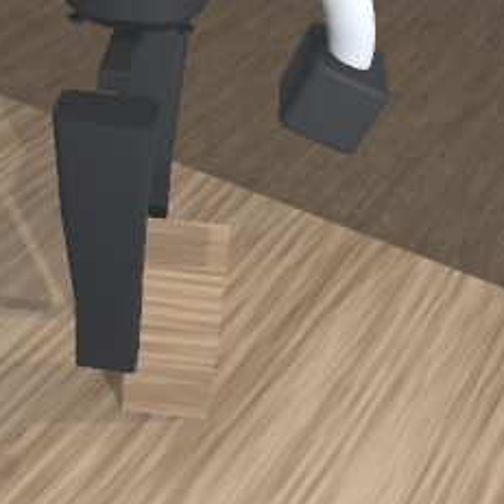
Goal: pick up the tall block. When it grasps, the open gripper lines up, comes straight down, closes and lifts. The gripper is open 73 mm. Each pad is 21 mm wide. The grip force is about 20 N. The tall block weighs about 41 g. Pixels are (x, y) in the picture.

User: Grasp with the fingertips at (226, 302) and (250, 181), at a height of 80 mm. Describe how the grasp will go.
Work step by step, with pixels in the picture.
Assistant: Way in: clear.
Between the pads: nothing. They close 4 mm short of it.
Answer: The fingers miss it, and close on air.
